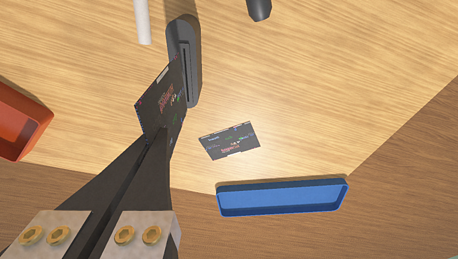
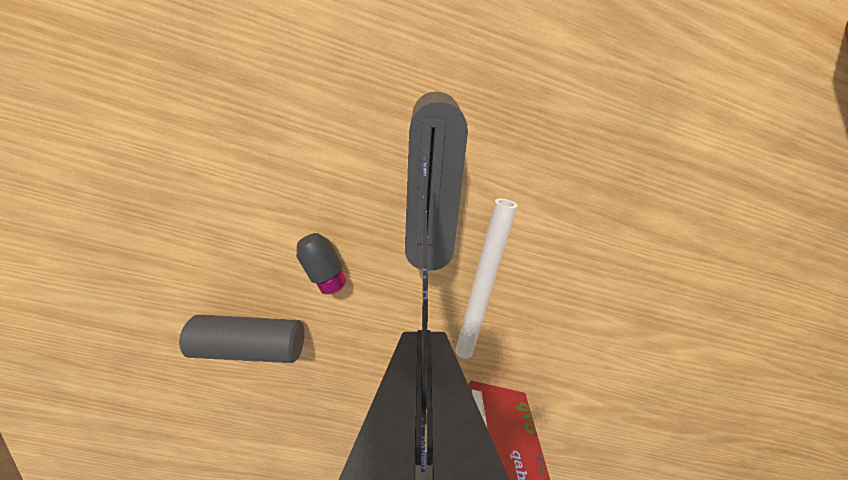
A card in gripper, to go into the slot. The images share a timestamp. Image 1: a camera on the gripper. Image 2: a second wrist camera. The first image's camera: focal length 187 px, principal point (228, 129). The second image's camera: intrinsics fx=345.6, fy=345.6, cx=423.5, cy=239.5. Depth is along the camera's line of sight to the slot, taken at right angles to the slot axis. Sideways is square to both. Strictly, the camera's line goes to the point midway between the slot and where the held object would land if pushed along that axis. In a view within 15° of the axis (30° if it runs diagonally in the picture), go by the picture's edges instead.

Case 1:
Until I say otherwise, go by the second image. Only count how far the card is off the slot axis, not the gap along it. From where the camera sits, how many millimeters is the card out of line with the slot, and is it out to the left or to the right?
2.6 mm, to the left
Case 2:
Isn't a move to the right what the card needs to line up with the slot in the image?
Yes
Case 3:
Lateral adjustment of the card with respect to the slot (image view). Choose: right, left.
Right
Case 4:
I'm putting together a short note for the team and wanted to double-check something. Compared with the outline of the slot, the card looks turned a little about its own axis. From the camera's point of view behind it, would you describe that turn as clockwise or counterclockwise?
Counterclockwise
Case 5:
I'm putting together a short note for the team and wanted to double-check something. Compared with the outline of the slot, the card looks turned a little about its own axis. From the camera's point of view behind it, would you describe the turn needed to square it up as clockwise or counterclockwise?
Clockwise
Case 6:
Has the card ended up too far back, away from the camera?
Yes
